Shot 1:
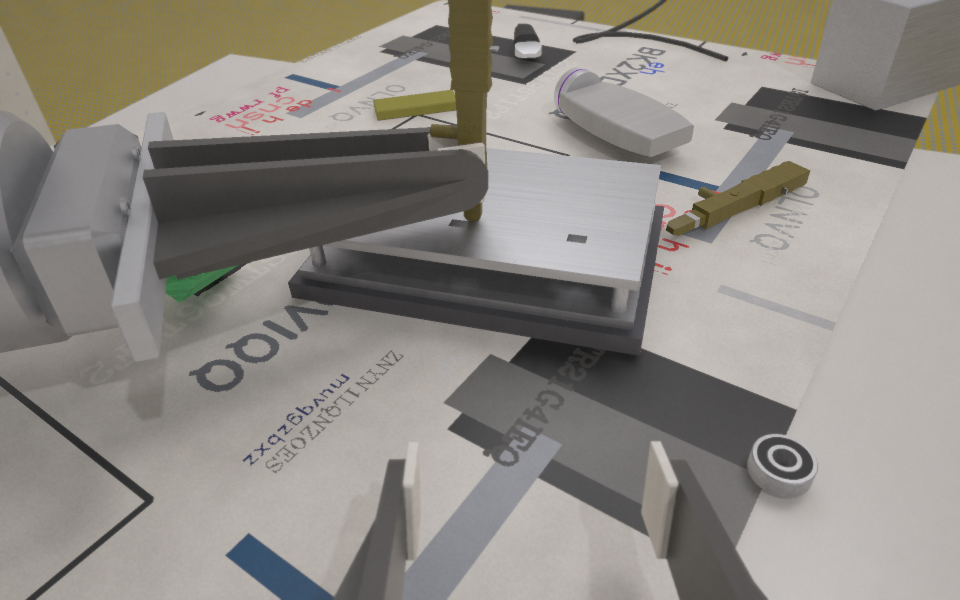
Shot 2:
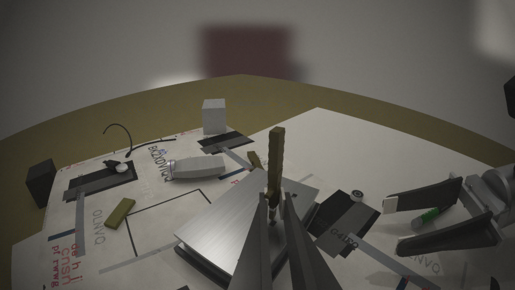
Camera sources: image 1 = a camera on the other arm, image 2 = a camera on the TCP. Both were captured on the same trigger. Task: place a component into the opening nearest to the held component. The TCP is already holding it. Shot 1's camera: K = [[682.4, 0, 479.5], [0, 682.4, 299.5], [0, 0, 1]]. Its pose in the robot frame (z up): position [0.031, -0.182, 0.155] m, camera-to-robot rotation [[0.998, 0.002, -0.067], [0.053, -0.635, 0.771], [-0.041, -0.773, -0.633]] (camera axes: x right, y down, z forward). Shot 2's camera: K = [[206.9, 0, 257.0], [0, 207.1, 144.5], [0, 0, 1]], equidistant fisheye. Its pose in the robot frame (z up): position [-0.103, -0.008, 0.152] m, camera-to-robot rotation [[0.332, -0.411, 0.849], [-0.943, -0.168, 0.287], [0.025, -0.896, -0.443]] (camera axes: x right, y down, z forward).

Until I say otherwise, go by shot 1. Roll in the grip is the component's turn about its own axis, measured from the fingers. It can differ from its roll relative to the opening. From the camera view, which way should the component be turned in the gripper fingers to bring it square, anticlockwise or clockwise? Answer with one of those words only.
anticlockwise
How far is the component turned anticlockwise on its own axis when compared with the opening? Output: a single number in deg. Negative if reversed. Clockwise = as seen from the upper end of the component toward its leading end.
+5
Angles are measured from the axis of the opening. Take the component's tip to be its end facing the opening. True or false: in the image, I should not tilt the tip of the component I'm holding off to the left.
True
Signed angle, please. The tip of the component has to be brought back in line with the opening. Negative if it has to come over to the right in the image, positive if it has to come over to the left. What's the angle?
-2°
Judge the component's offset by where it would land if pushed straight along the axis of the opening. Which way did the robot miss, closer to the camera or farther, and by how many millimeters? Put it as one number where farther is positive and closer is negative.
+1.4 mm
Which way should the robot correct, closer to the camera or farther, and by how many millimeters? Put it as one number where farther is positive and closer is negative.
-1.4 mm
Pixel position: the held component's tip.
(473, 219)
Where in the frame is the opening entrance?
(458, 223)
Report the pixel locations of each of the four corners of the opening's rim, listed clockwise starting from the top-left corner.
(452, 219), (469, 221), (465, 228), (448, 225)
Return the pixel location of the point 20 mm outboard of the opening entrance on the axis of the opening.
(455, 171)
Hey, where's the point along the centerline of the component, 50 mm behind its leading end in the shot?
(471, 75)
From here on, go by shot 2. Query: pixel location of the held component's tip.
(272, 218)
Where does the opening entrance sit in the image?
(272, 223)
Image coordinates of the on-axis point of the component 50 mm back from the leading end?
(275, 165)
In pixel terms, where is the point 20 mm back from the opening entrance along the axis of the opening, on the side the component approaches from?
(274, 205)
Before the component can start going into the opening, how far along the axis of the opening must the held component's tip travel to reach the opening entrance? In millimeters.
0.5 mm
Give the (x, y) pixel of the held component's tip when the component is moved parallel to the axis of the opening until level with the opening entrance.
(272, 218)
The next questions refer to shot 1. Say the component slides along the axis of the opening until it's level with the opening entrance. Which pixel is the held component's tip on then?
(473, 220)
